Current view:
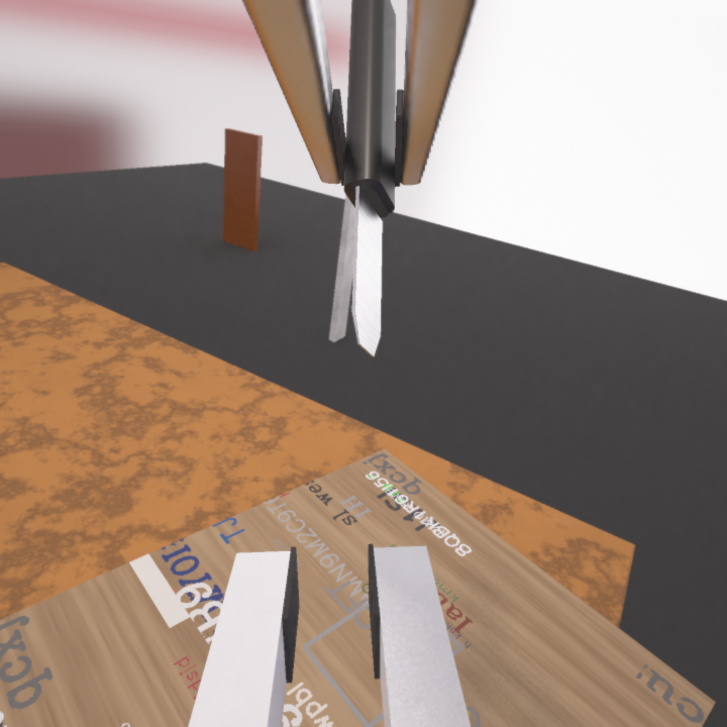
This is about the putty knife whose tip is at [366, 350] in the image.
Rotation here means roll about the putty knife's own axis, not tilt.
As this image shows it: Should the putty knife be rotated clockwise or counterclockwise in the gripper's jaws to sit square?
Clockwise
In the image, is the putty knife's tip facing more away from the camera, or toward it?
Toward
